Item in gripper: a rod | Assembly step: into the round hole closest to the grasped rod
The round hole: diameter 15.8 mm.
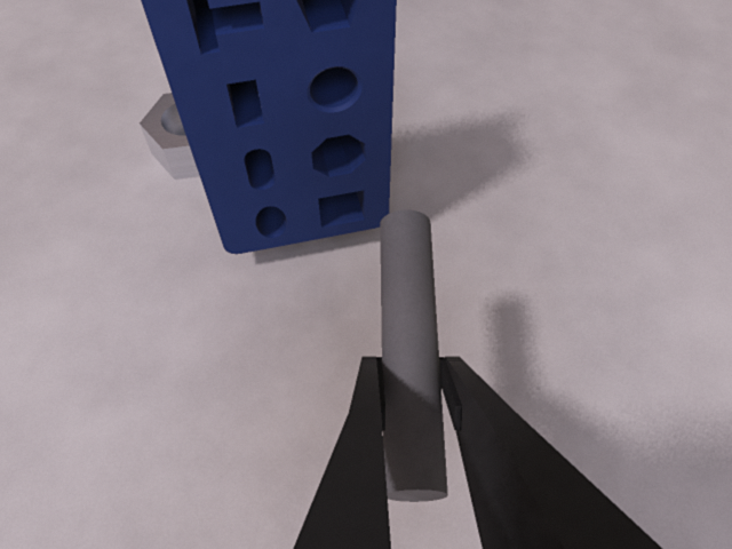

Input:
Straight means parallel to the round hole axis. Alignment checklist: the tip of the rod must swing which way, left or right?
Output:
left

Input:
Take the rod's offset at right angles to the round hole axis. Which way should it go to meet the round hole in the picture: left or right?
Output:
Left

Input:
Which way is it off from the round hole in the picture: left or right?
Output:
Right
